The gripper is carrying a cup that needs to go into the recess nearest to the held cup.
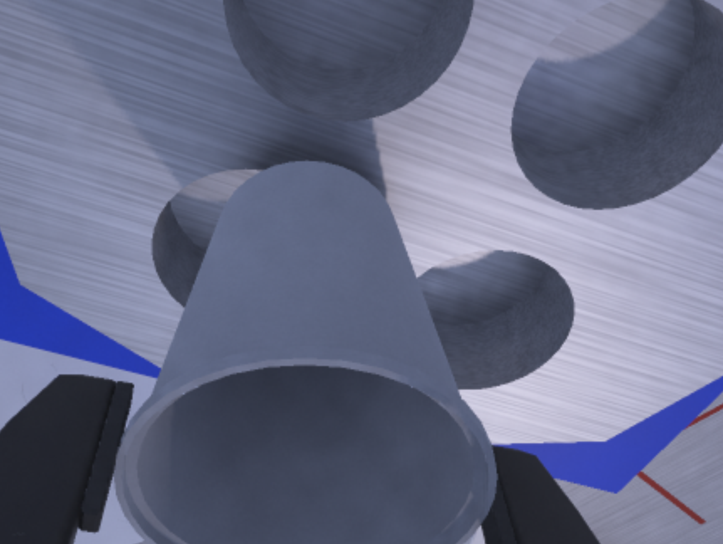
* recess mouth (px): (250, 257)
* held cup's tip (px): (307, 241)
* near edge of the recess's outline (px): (253, 169)
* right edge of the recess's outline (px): (348, 263)
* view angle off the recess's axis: 36°
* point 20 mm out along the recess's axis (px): (244, 322)
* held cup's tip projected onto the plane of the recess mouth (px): (307, 224)
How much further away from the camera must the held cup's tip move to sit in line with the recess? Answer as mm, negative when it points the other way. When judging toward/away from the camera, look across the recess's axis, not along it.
+8.5
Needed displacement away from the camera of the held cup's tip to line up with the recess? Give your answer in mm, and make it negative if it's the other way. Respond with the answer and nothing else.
+8.5
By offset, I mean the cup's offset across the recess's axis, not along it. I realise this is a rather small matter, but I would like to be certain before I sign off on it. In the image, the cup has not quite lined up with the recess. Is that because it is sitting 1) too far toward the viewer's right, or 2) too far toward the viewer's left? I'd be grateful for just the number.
1
